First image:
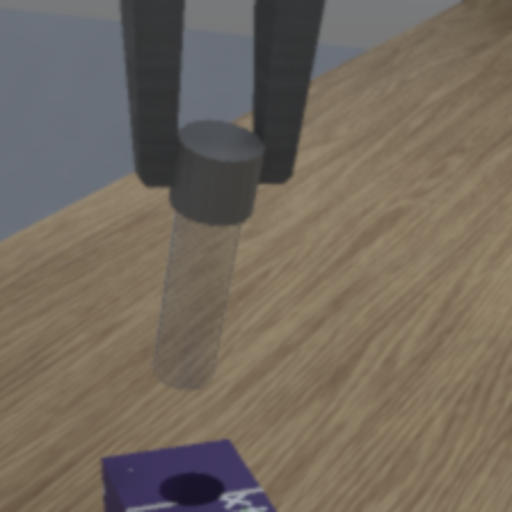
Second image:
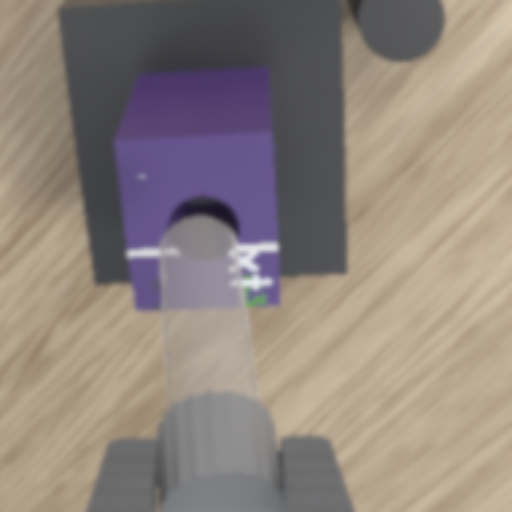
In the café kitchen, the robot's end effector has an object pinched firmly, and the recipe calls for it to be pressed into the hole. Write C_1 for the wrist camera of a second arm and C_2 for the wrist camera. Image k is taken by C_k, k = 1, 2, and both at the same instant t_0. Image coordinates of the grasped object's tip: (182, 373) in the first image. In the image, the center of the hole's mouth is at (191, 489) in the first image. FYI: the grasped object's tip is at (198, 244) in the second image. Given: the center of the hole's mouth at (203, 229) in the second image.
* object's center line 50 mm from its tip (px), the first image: (220, 147)
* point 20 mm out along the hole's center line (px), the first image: (190, 401)
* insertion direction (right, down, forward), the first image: [-0.02, 0.88, 0.48]
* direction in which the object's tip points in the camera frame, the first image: [-0.18, 0.77, 0.62]
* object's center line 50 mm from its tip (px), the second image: (222, 500)
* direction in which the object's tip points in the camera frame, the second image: [-0.05, -0.61, 0.79]
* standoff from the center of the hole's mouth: 22 mm
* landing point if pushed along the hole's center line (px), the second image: (204, 188)
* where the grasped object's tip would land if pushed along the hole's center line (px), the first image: (184, 469)
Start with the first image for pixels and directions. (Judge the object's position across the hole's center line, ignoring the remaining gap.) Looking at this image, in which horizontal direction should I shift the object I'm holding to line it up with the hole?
To the right.
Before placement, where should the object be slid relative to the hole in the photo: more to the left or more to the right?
It should be slid more to the right.
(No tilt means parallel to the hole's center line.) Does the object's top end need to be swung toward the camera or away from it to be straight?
The top end needs to be swung away from the camera.
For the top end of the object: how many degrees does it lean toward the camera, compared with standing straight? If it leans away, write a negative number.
+11°
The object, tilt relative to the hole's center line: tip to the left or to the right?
left
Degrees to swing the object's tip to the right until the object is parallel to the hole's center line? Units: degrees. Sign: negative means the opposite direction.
9
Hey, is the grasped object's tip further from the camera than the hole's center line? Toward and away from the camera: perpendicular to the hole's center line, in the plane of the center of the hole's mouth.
yes
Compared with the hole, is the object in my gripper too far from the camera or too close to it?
It's too far from the camera.
